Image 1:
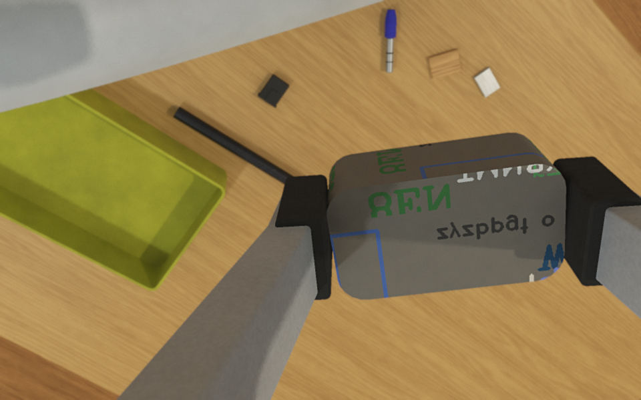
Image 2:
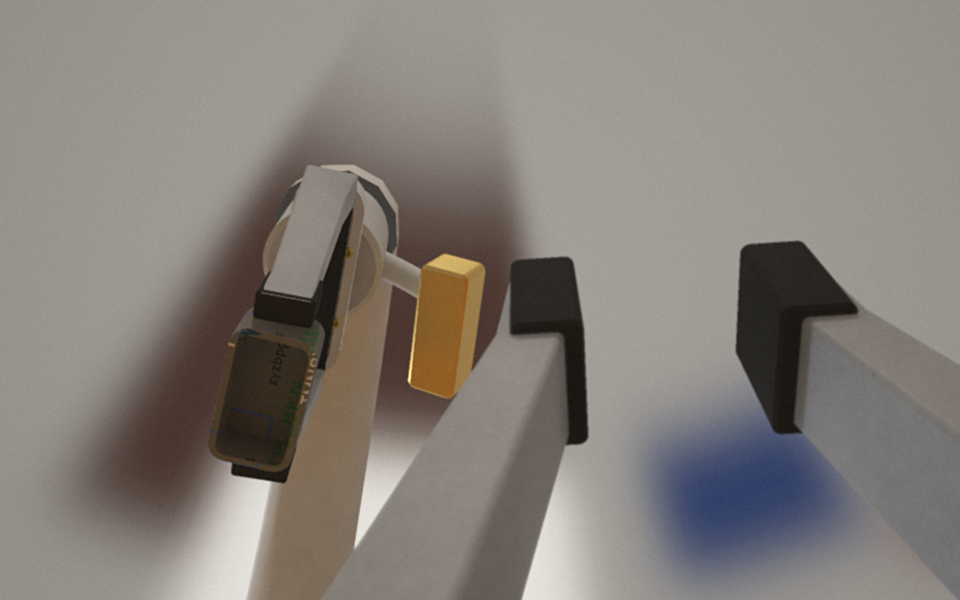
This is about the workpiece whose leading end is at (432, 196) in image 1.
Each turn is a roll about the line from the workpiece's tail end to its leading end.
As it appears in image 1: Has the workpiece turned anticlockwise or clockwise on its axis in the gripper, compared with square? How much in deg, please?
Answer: 4 degrees anticlockwise
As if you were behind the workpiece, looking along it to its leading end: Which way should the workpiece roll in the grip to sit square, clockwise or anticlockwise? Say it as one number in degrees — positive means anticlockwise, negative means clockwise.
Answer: -4
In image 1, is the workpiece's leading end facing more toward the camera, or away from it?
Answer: Away
